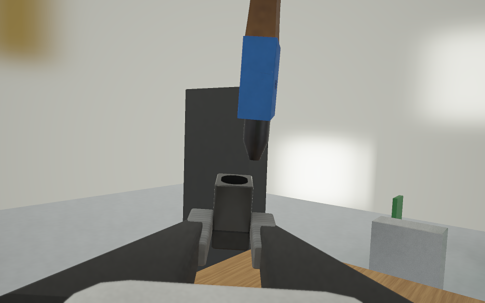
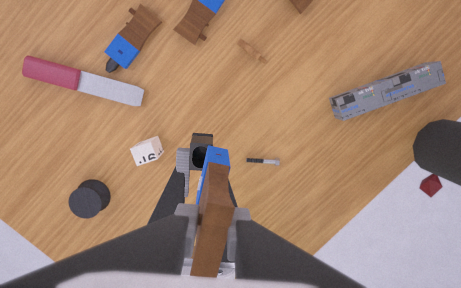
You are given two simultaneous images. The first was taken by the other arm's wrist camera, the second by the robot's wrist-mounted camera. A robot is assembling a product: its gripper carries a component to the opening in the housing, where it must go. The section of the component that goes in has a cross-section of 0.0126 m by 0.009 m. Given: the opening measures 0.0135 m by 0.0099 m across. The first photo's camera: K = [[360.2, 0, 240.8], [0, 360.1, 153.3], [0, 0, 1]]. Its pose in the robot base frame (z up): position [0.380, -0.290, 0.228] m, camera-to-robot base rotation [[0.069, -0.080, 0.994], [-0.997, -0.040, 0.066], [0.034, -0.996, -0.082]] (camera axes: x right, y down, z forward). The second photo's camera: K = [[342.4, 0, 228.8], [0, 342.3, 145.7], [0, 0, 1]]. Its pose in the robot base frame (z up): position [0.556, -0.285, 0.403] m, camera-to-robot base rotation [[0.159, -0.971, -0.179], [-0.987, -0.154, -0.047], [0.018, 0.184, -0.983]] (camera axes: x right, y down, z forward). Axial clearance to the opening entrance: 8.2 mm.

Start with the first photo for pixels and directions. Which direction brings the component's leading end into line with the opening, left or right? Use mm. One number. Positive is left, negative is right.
6.8
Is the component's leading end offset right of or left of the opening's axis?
Right
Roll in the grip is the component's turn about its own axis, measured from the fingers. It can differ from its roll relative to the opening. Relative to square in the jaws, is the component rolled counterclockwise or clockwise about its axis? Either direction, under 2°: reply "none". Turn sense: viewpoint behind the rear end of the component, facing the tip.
Clockwise
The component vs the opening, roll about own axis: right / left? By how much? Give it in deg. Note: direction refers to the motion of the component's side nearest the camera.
8.5° left
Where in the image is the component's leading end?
(254,159)
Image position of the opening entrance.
(234,179)
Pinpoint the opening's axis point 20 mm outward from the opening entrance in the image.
(238,125)
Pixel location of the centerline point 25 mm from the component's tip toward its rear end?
(260,89)
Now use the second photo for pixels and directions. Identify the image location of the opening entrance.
(200,157)
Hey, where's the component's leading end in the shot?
(212,162)
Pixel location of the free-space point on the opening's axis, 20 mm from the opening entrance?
(199,169)
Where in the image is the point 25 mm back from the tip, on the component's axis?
(212,179)
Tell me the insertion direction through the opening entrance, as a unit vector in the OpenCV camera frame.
[-0.04, -0.29, 0.96]
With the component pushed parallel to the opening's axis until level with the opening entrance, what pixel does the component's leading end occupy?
(212,158)
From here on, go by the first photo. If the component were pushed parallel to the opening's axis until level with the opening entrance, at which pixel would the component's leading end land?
(252,180)
